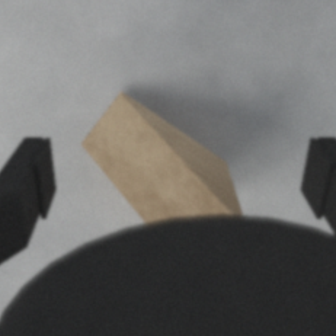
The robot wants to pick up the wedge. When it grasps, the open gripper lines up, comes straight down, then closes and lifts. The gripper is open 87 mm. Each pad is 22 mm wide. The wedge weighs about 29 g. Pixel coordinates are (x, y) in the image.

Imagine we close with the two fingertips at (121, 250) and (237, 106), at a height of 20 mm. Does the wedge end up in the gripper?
Yes
